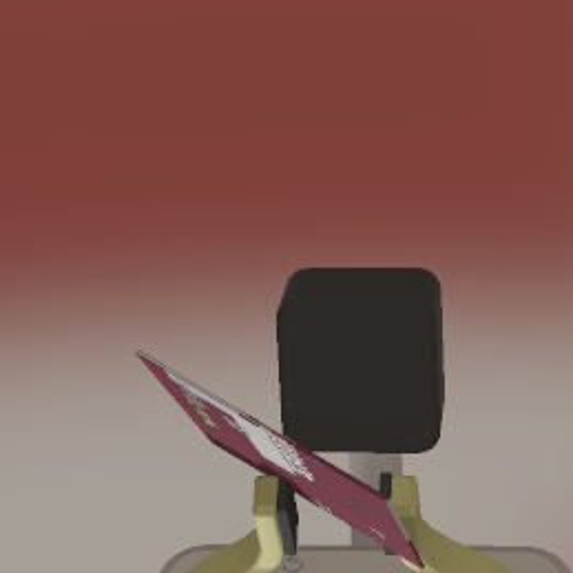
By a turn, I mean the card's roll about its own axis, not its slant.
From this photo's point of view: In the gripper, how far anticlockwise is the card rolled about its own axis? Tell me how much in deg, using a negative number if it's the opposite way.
-30
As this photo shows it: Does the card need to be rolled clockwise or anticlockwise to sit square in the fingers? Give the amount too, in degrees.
30 degrees anticlockwise
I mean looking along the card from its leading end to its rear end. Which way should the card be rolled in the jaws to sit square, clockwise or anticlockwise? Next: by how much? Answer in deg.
30 degrees anticlockwise
